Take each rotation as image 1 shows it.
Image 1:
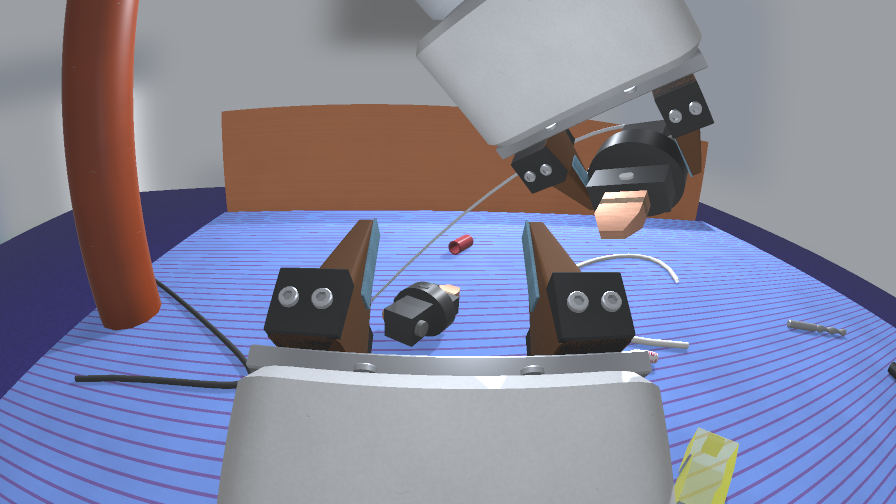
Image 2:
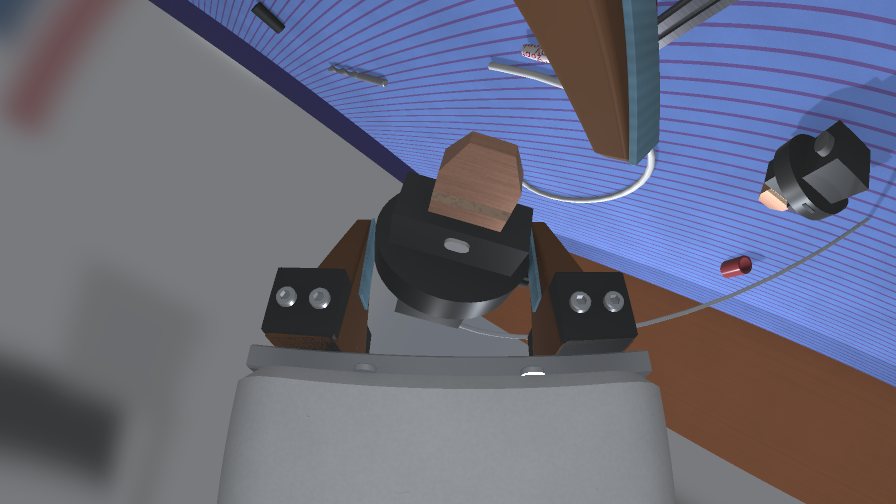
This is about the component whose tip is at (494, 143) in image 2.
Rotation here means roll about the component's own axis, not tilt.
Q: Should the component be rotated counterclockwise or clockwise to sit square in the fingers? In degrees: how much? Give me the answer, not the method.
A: counterclockwise, 11.0 degrees
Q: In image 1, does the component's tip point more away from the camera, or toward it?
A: toward
